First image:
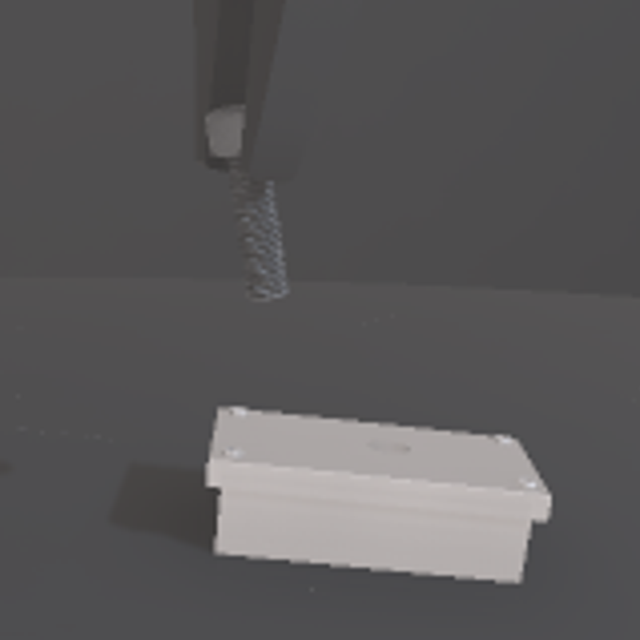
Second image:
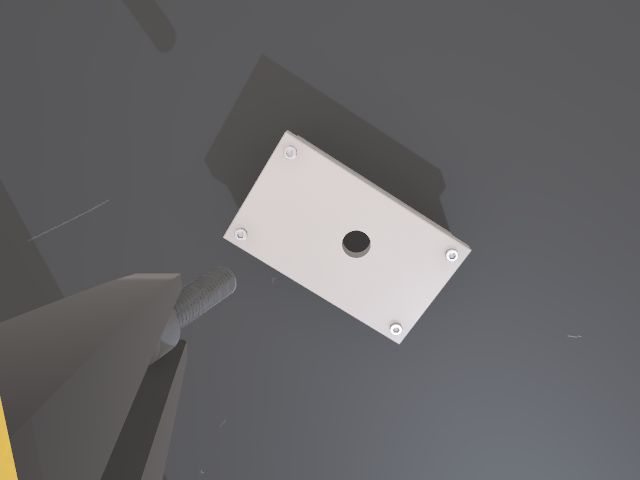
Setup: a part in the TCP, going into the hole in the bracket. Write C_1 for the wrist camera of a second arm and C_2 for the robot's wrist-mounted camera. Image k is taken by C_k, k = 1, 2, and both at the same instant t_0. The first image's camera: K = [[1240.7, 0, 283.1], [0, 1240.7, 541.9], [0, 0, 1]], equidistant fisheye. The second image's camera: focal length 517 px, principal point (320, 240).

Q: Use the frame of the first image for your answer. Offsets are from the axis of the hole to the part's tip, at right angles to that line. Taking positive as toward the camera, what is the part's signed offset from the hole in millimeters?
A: +24.7 mm

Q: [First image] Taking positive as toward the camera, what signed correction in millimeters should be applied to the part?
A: -24.7 mm

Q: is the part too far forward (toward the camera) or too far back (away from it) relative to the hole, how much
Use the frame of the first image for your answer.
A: too far forward, 24.7 mm

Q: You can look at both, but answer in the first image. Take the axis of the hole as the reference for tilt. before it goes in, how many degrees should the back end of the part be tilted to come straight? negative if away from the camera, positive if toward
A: -8°

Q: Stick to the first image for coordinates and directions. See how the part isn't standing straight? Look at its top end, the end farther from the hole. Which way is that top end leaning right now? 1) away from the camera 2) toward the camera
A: 2

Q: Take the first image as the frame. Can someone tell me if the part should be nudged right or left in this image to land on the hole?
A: It should be nudged right.

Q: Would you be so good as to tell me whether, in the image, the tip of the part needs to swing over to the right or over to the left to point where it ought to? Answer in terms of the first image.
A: It needs to swing 14° over to the left.

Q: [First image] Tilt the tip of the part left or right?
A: Left
